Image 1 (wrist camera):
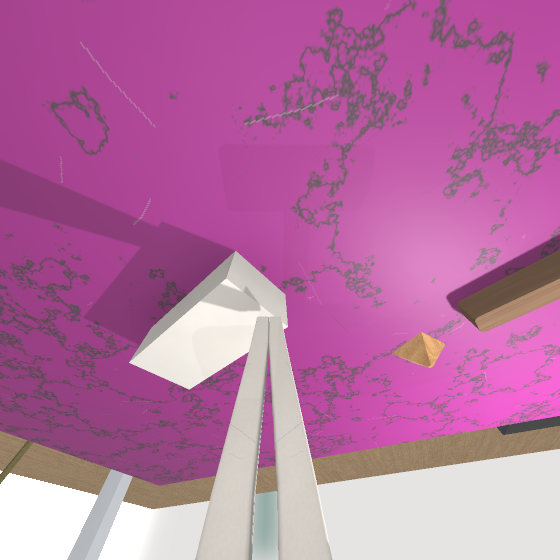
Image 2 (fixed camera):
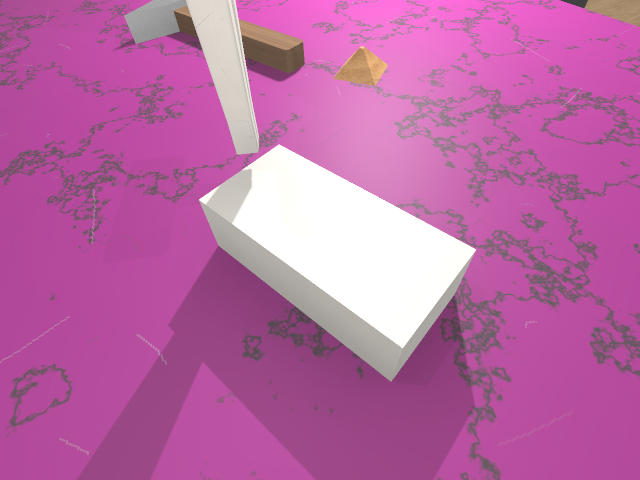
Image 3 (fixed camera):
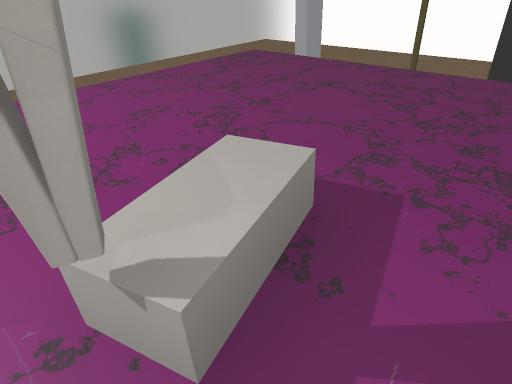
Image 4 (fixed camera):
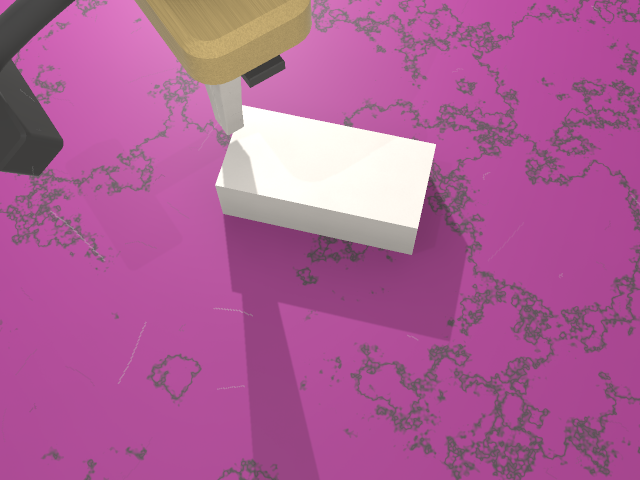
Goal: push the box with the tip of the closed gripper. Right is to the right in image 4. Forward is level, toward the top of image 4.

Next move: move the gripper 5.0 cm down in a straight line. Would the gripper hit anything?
Yes.
